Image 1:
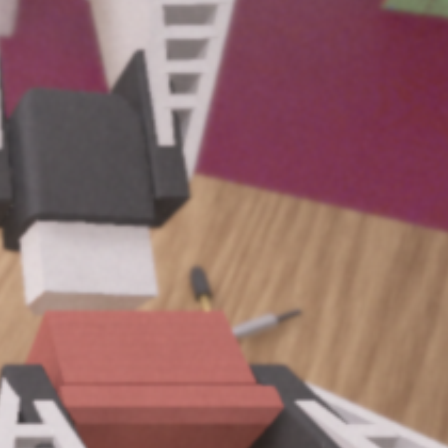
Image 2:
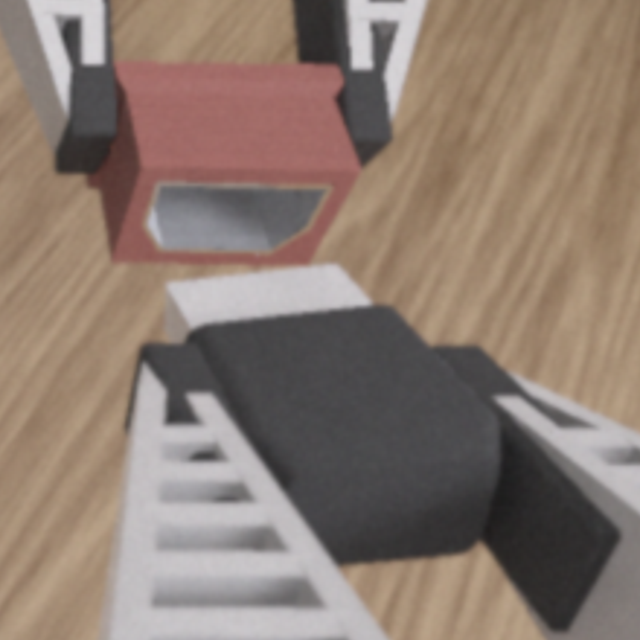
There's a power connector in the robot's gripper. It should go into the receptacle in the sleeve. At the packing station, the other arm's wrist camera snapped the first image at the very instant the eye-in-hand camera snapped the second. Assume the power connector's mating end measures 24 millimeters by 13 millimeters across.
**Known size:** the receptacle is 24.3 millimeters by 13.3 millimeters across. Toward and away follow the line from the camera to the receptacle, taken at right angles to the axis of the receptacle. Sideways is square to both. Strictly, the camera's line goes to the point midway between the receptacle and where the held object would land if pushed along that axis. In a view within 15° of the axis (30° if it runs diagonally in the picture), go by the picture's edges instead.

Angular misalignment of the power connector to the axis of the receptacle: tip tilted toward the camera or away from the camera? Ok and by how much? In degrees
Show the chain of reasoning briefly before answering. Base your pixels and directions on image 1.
Tip at [84, 306]
30 mm back along its center line: [69, 175]
If it were straight, that would be at [55, 210]
The difference has a component of 34.4 px toward the camera
At about 3.4 px/mm, that's 34.4 / 3.4 = 10.1 mm
Its rear end leans asin(10.1 / 30) = 20° that way, so its tip points away from the camera
Final answer: 20° away
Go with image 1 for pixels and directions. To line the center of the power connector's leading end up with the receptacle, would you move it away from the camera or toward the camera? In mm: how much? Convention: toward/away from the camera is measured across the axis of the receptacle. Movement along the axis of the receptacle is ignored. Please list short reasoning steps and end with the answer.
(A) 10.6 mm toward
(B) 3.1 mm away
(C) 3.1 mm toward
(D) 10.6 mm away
Image 1: tip at [84, 306], receptacle at [114, 348]
Image 2: tip at [246, 312], receptacle at [229, 219]
Let g be the gap along the axis, d the offset away from image 1's camera, and s the offset to the right in image 1
s ≈ -2.8 mm
In image 1 it looks 10.0 mm out along the axis: 0.8 g - 0.6 d - 0.01 s = 10.0
In image 2 it looks 13.8 mm out along the axis: 0.75 g + 0.38 d - 0.54 s = 13.8
Solving: g = 14.8 mm, d = 3.1 mm
Final answer: C
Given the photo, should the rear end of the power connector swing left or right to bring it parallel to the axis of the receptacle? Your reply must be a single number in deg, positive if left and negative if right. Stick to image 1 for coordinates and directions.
9
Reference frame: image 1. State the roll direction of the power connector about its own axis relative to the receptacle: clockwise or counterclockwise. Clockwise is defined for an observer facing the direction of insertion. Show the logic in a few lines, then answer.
Across its tip, its midline runs from [29, 304] to [138, 308]
Matched to the receptacle, that would run from [26, 307] to [143, 305]
So it's rolled about 8° counterclockwise
Final answer: Counterclockwise
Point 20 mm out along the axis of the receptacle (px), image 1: [90, 273]
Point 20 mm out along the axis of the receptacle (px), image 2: [256, 322]
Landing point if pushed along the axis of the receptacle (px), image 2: [227, 238]
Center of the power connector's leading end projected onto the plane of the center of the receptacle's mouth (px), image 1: [102, 362]
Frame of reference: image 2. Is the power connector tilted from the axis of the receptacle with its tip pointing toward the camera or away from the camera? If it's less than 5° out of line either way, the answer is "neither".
Away
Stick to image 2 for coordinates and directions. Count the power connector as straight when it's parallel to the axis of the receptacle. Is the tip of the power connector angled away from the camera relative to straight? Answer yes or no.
yes
